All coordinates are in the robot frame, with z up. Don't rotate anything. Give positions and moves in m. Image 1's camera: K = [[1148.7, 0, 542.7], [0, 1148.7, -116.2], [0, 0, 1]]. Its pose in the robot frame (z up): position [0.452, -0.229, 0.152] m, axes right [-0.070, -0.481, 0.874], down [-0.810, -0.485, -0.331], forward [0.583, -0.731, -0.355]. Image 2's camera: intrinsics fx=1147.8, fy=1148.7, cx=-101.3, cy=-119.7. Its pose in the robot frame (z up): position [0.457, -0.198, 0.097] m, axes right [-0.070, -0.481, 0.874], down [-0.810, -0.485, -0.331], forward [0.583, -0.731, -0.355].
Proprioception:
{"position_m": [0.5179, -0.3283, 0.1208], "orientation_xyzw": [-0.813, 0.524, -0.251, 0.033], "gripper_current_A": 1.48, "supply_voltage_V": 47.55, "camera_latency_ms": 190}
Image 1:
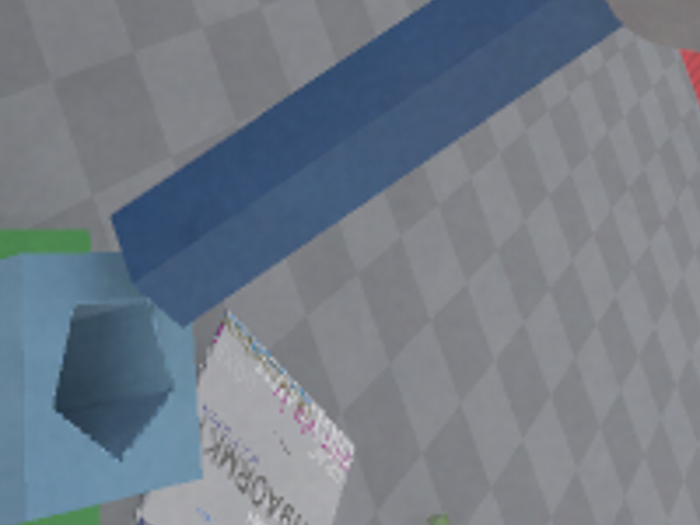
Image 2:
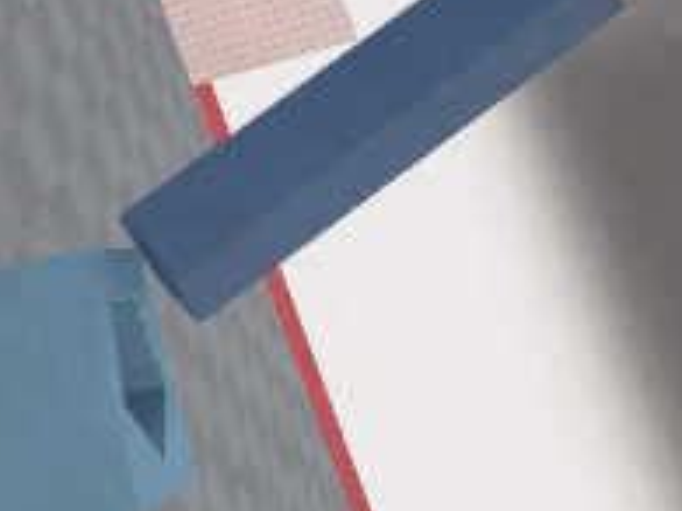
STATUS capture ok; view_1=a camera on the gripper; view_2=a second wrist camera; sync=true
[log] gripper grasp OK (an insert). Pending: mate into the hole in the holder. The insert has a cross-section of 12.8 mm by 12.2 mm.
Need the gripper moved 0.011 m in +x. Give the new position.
[0.5289, -0.3283, 0.1208]

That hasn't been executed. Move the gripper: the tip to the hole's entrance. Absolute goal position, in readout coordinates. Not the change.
[0.5090, -0.3289, 0.1173]
